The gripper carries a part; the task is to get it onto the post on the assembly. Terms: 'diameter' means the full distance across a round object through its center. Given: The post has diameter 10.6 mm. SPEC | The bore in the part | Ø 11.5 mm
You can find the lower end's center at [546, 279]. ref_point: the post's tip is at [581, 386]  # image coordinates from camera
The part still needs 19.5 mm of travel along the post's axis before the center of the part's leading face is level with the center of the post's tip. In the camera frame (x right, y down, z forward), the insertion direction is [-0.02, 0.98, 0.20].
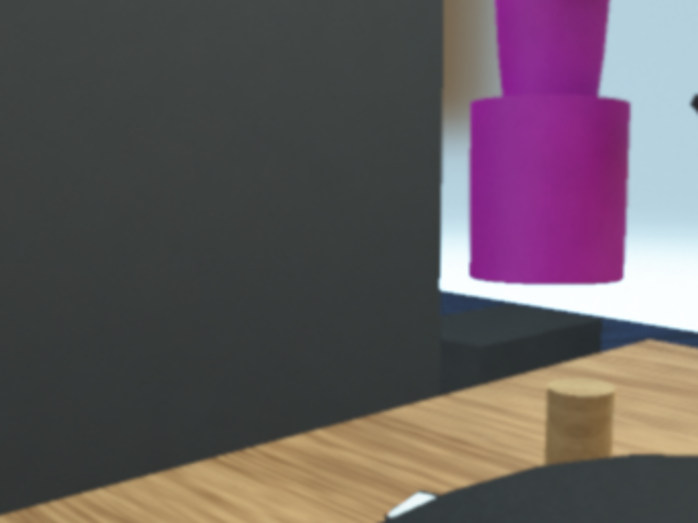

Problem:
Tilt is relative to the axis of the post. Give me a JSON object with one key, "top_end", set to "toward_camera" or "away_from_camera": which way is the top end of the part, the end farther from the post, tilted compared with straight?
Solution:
{"top_end": "away_from_camera"}
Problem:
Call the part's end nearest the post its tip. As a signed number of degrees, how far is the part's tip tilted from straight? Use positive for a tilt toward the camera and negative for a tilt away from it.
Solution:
+3°
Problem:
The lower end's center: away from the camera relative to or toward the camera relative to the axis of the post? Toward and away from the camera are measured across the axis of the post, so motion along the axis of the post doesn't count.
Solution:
Toward
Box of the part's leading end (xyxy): [468, 273, 623, 286]
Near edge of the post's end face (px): [581, 395]
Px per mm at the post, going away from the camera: 1.6
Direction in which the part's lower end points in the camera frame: [-0.01, 0.99, 0.15]
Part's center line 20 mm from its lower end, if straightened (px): [551, 120]
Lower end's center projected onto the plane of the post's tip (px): [540, 423]
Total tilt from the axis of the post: 3 degrees
